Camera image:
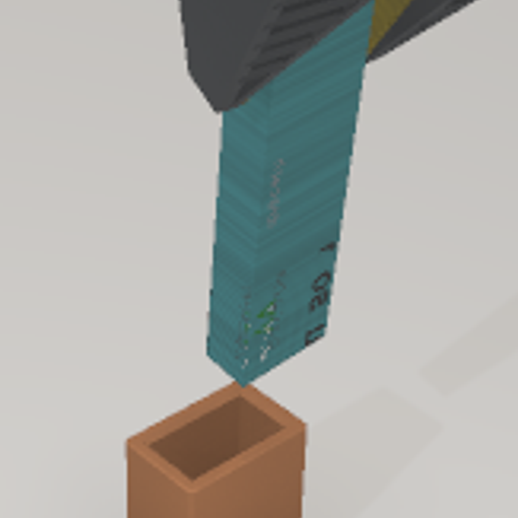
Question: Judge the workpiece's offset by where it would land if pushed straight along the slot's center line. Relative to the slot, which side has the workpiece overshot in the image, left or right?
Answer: Right

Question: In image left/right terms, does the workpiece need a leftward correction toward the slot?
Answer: Yes

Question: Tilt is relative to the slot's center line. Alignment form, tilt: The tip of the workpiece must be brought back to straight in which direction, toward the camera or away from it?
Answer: The tip must be brought back 10.2° toward the camera.

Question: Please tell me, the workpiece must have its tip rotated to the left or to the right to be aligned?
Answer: To the right.

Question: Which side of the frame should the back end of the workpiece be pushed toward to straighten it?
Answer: Left

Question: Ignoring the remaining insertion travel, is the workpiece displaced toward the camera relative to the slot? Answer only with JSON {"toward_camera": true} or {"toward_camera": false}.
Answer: {"toward_camera": false}

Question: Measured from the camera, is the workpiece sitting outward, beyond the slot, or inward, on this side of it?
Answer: Outward
